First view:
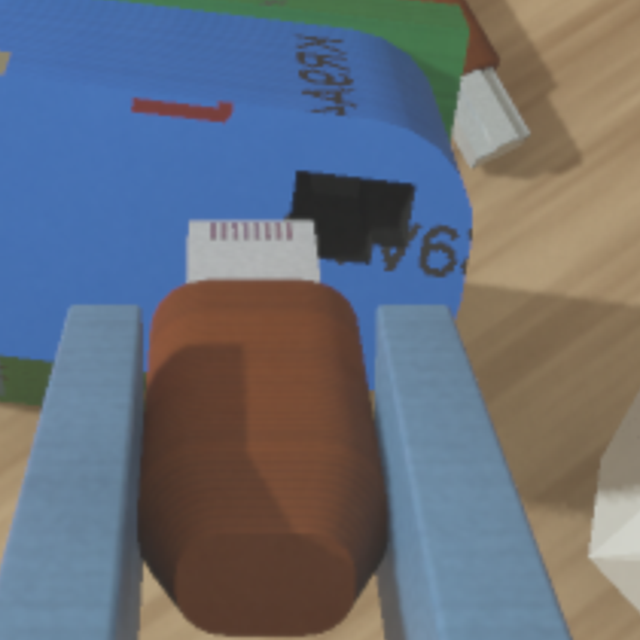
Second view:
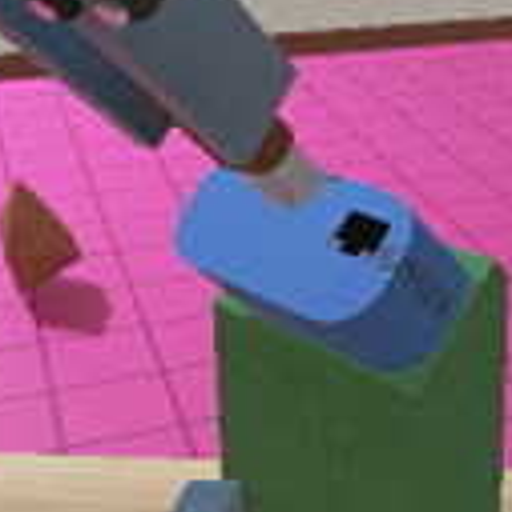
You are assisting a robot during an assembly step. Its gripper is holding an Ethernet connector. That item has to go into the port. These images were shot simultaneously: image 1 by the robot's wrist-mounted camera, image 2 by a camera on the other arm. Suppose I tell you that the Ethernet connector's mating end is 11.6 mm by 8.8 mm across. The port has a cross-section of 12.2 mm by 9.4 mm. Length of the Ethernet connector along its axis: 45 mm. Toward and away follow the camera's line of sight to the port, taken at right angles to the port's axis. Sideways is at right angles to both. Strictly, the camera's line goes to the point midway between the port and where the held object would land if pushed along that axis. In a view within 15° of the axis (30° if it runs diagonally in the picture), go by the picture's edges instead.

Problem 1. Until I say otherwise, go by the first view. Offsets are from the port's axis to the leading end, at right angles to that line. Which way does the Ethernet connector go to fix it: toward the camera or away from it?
Away from the camera, 2.9 mm.
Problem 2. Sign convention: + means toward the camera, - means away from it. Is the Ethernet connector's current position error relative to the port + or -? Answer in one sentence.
The error is +.
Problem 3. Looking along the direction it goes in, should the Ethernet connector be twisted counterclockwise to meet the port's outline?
No.
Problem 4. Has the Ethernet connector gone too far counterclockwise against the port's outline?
Yes
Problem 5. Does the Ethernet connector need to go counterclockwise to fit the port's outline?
No
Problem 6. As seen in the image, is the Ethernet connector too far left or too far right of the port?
Too far left
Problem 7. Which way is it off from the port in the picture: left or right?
Left
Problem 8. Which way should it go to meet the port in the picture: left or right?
Right
